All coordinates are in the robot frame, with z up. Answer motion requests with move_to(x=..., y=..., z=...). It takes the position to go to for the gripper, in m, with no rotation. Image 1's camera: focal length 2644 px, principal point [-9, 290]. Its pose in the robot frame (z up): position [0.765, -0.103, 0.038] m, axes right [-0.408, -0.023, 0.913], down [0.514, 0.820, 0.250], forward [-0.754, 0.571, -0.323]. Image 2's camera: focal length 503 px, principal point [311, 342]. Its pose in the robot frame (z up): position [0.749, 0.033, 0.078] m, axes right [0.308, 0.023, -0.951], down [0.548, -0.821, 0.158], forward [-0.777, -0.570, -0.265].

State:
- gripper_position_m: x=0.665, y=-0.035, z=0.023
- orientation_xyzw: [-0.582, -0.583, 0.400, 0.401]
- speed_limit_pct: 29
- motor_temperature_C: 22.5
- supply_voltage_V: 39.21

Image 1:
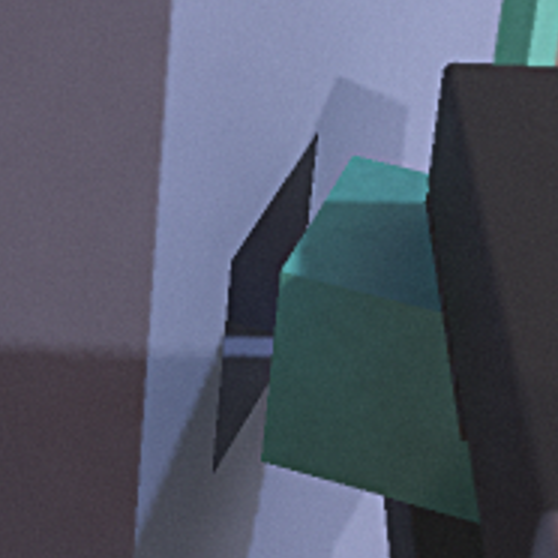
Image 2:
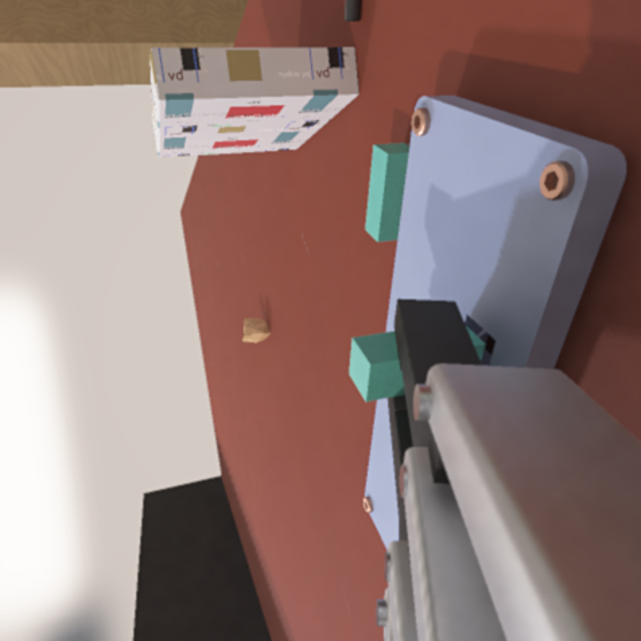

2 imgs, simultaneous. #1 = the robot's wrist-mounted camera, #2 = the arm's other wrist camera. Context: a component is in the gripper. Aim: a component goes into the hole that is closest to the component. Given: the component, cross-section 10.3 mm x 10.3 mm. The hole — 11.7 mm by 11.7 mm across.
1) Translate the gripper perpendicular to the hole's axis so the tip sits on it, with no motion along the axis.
move_to(x=0.665, y=-0.035, z=0.023)
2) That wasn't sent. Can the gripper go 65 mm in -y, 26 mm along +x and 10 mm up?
move_to(x=0.691, y=-0.100, z=0.033)
